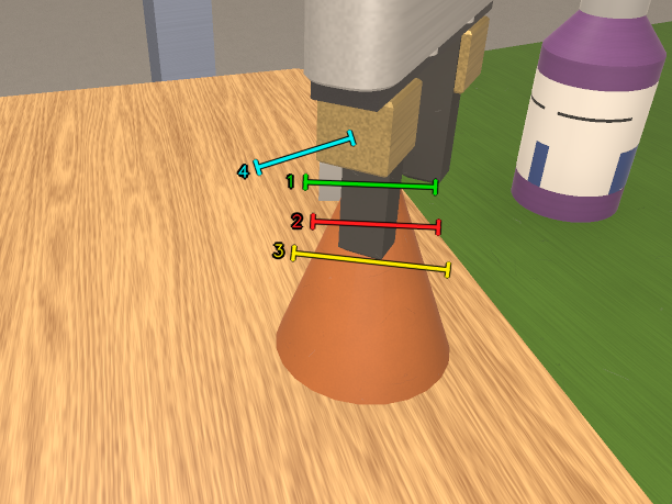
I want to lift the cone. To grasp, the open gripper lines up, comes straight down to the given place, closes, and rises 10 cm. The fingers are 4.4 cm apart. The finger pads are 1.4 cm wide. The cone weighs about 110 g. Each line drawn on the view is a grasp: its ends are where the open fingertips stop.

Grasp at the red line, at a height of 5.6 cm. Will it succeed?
Yes.
